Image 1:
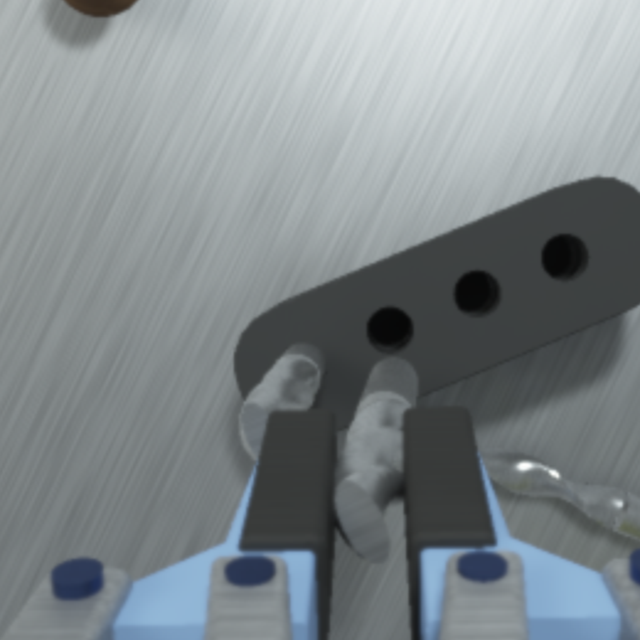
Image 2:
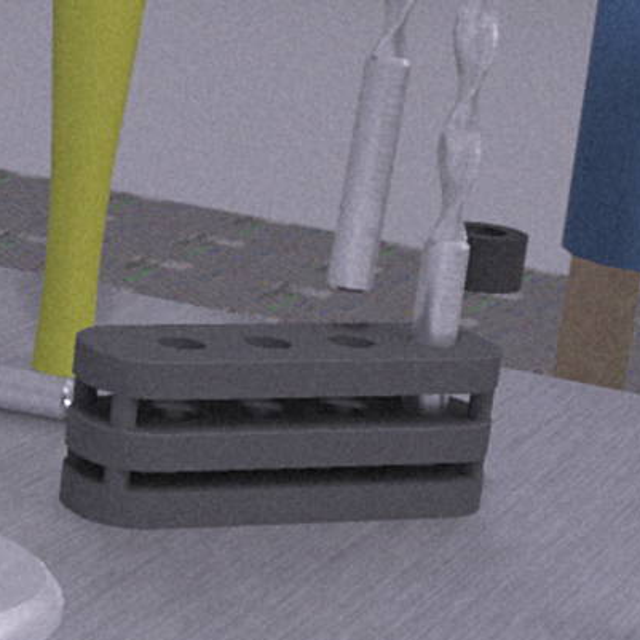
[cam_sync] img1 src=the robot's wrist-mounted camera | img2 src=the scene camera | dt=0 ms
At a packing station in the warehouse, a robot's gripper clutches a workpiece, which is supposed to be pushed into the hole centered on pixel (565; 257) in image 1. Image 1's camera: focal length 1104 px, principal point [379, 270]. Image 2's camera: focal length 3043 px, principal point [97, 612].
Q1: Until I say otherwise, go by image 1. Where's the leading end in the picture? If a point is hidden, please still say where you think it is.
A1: [393, 380]
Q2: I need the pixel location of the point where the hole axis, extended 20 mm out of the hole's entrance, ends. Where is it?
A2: [582, 259]
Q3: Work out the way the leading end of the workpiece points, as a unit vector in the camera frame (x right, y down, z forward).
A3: [0.04, -0.04, 1.00]
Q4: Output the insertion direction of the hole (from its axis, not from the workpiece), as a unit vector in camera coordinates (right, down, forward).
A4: [0.00, -0.03, 1.00]
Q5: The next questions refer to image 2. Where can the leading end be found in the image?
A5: [349, 287]
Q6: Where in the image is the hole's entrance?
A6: [181, 343]
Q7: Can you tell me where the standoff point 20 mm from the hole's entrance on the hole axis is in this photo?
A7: [192, 245]
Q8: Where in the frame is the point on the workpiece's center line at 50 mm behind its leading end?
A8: [391, 46]
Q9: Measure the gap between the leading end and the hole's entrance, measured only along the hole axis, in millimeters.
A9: 9.1 mm
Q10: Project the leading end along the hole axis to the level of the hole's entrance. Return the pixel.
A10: [343, 330]
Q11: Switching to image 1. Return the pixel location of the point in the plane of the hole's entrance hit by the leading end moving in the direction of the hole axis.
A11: [393, 374]
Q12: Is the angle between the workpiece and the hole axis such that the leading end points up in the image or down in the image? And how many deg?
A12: up, 1°
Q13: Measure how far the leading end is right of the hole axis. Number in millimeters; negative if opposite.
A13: -35.4
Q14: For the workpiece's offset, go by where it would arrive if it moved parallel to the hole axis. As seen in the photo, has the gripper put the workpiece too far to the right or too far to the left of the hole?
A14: It has put it too far to the left.
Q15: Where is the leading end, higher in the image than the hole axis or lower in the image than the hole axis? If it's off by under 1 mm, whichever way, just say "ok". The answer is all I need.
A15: lower
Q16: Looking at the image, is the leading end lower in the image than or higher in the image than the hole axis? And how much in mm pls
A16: lower, 24.2 mm
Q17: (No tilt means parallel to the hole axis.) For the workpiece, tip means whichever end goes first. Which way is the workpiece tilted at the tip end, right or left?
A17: Right
